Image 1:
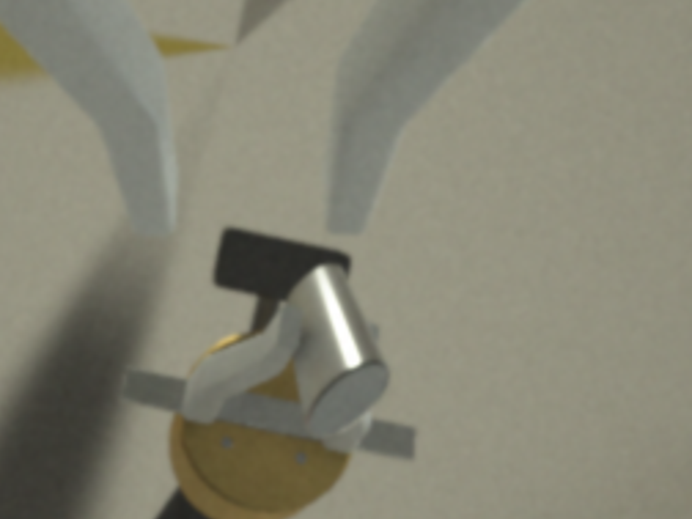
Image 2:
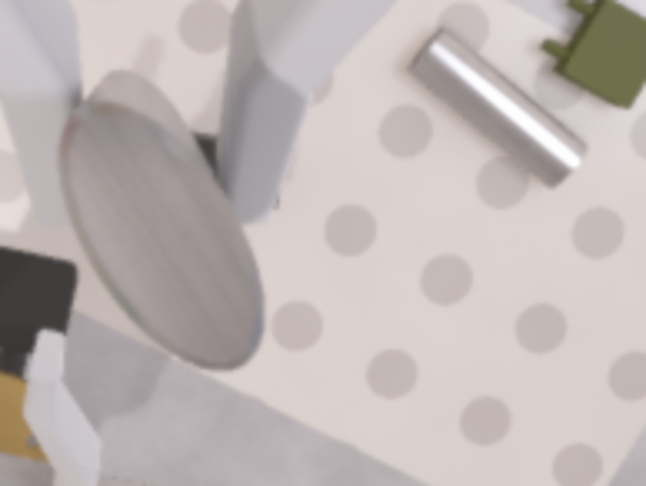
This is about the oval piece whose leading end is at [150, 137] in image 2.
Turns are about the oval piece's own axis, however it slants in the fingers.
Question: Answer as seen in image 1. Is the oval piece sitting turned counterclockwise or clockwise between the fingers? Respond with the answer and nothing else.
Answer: Clockwise
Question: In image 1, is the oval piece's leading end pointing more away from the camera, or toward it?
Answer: Toward
